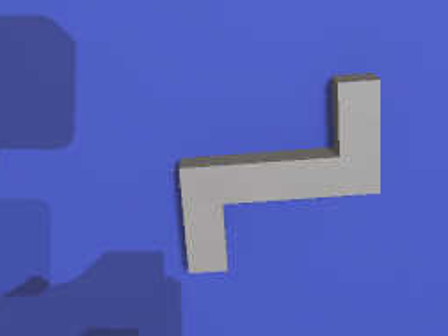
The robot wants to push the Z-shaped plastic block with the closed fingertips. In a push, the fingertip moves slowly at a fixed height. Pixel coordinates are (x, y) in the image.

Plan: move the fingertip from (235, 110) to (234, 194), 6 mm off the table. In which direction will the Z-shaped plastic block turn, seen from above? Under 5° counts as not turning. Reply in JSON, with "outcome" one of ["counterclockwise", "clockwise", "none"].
{"outcome": "counterclockwise"}
